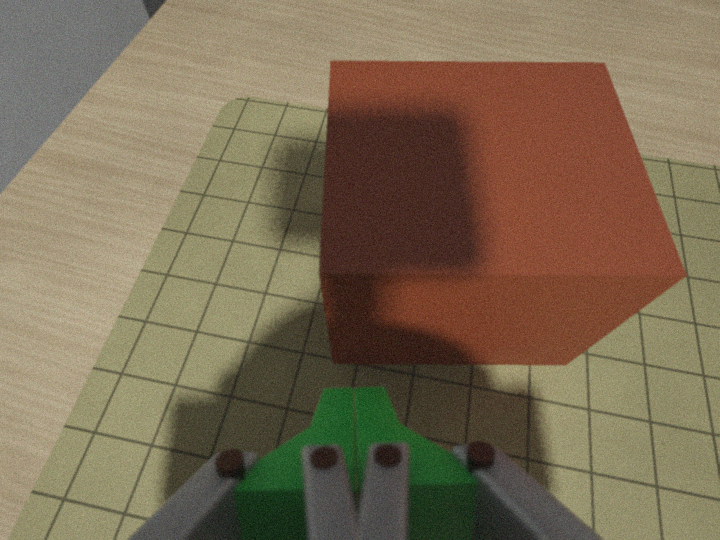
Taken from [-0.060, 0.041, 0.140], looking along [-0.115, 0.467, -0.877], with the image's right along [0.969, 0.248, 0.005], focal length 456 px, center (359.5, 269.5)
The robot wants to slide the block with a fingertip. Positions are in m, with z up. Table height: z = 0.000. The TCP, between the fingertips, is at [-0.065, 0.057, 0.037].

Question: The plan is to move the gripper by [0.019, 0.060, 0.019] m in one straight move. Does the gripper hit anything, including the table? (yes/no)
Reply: yes
